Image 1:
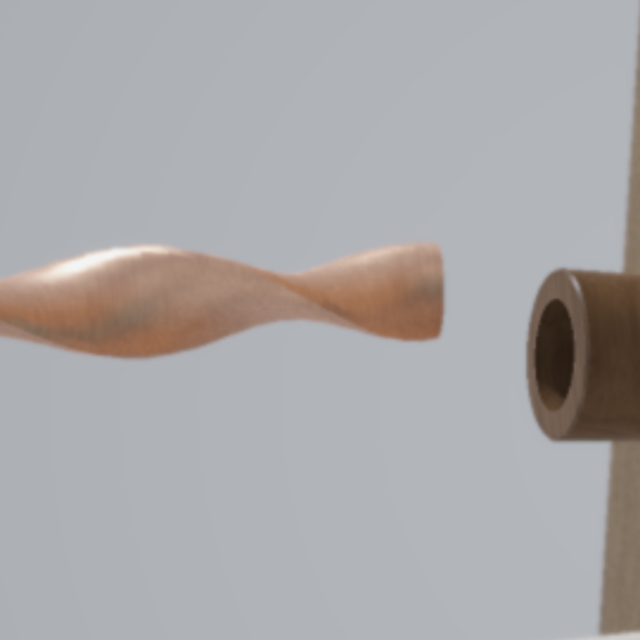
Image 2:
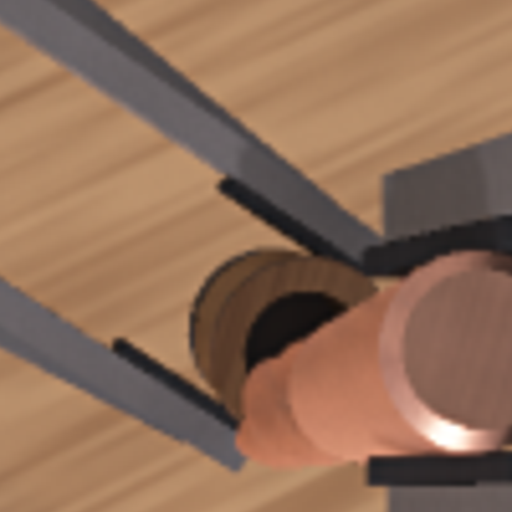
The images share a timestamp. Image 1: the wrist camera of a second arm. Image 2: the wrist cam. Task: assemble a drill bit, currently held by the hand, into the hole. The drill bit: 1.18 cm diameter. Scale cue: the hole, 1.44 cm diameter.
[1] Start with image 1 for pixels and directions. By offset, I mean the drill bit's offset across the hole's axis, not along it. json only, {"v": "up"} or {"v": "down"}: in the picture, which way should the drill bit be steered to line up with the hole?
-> {"v": "down"}
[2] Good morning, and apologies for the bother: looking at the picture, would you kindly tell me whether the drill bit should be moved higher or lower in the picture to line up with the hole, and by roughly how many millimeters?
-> Lower, by 7.2 mm
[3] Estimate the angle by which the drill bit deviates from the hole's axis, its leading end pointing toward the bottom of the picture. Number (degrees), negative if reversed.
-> -5.5
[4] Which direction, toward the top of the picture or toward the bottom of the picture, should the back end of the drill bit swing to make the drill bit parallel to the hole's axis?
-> Up
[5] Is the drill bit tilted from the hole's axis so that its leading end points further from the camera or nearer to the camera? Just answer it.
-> Further
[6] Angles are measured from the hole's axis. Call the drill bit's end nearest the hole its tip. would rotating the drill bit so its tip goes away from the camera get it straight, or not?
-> no
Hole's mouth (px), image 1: (553, 355)
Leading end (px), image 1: (437, 291)
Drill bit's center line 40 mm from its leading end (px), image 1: (50, 306)
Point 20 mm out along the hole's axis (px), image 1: (393, 349)
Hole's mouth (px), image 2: (307, 353)
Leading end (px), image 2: (280, 415)
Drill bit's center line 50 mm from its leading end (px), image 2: (334, 397)
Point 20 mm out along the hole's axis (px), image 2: (326, 366)
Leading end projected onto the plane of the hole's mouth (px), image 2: (268, 403)
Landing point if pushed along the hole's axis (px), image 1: (555, 298)
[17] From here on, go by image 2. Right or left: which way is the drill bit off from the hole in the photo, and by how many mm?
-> Left, 4.4 mm
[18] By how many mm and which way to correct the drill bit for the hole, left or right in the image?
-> 4.4 mm right
